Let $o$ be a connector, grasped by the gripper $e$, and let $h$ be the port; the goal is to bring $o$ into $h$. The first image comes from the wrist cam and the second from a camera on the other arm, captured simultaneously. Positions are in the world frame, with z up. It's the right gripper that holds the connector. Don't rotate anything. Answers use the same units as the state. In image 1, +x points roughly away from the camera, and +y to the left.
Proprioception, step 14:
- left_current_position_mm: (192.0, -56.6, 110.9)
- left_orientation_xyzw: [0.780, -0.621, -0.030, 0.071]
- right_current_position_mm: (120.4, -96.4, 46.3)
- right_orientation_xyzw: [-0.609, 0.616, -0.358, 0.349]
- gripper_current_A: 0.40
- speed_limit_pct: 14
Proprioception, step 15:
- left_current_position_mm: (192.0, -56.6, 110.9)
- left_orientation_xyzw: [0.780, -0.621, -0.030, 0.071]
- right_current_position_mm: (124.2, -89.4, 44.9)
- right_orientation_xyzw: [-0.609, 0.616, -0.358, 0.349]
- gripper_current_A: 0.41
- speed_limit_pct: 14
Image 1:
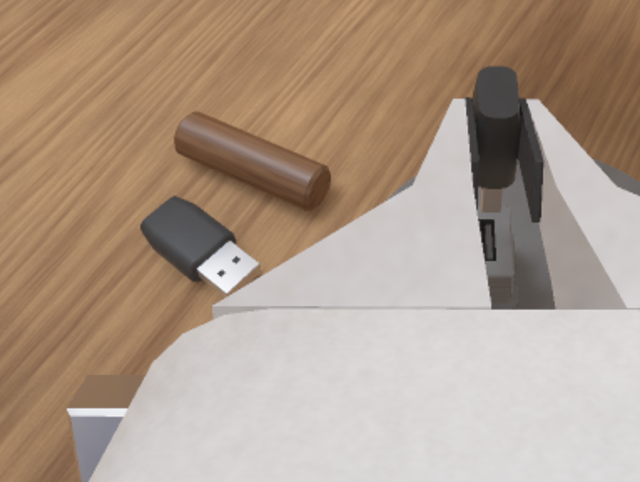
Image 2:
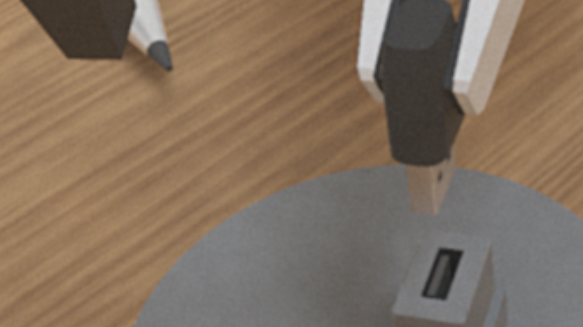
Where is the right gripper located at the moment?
(124.2, -89.4, 44.9)
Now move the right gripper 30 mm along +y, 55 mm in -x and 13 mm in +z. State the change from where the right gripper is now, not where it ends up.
(-55.0, 30.0, 13.0)
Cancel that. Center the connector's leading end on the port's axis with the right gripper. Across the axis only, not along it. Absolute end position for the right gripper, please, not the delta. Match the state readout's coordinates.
(124.2, -89.4, 44.9)
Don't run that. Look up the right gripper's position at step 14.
(120.4, -96.4, 46.3)
